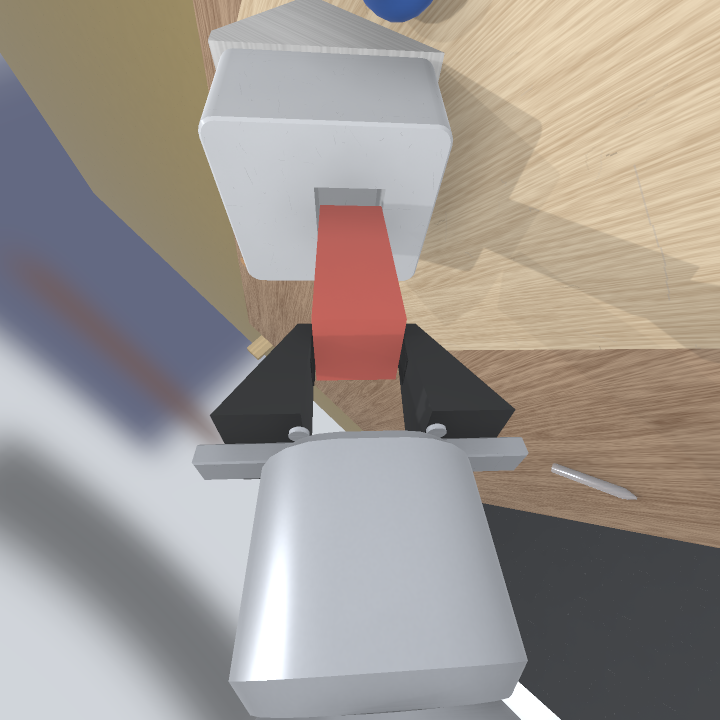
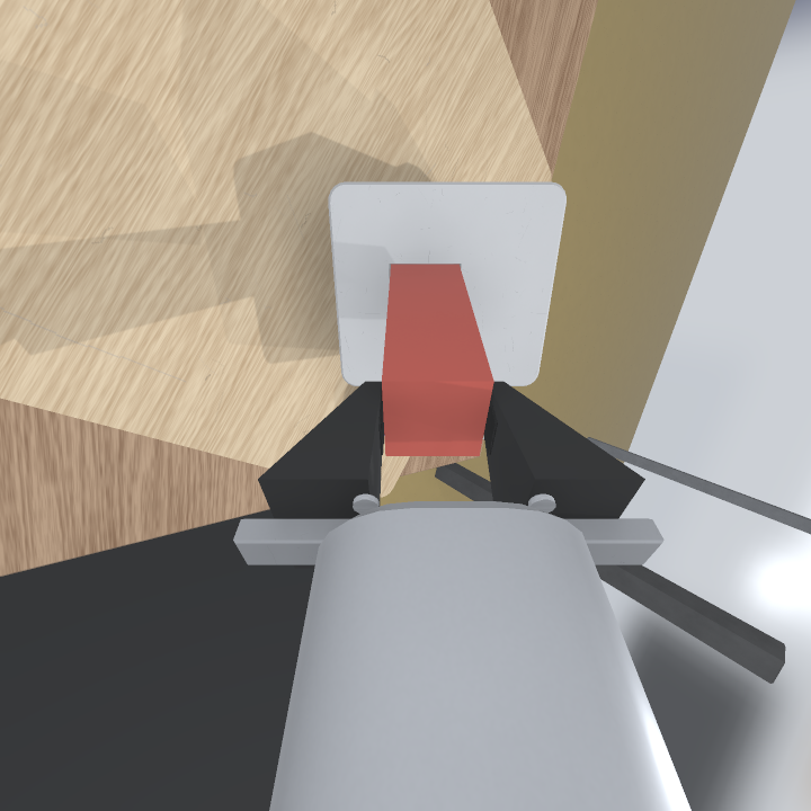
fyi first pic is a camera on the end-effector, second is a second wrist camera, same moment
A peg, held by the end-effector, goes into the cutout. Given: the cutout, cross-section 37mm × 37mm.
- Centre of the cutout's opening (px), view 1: (349, 218)
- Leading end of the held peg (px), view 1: (350, 235)
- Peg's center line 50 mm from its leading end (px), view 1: (353, 287)
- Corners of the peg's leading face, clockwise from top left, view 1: (320, 204), (381, 206), (376, 261), (322, 260)
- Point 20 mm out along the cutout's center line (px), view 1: (349, 244)
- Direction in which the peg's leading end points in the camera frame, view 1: [-0.05, -0.74, 0.68]
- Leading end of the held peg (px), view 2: (424, 296)
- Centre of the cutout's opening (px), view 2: (424, 300)
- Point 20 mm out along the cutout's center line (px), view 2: (426, 307)
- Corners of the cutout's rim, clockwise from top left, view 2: (388, 263), (461, 263), (457, 335), (389, 335)
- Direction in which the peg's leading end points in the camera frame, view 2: [0.00, -0.66, 0.75]
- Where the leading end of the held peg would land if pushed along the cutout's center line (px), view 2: (423, 293)
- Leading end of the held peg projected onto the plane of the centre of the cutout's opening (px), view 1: (350, 223)

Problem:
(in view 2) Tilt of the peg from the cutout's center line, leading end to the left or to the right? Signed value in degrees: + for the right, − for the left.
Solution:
0

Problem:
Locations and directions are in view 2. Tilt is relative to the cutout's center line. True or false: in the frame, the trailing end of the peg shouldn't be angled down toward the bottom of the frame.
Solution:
True

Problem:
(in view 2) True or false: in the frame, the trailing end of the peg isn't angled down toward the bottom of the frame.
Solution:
False

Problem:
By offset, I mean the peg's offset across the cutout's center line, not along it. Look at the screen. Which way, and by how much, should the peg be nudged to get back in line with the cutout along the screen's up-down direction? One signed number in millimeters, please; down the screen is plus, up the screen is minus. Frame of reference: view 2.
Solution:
+3.7 mm

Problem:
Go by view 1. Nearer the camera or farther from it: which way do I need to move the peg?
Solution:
Nearer the camera.

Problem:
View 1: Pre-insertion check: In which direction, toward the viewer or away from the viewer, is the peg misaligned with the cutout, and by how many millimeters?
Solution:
Away from the viewer, 3.8 mm
